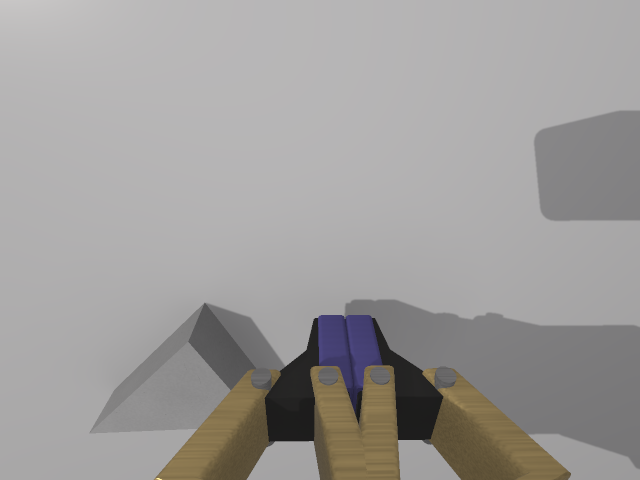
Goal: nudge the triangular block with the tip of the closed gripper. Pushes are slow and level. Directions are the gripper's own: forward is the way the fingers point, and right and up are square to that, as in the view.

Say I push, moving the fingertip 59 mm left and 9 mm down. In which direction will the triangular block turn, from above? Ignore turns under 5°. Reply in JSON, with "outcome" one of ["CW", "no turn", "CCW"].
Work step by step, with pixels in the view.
The push goes from (343, 338) to (149, 361).
In the view, it goes mostly left.
The center of mass is at (187, 381). Projected to the push's height, it's at (184, 390).
The push's line passes above the center of mass.
Pushing left, above the center of mass, turns it counterclockwise.
Answer: {"outcome": "CCW"}

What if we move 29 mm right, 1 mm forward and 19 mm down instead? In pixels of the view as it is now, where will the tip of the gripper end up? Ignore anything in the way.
(426, 378)

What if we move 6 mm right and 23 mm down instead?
(358, 389)

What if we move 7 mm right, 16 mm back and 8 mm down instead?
(371, 405)

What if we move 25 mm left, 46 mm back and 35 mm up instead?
(195, 400)

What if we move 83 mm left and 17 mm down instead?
(78, 378)
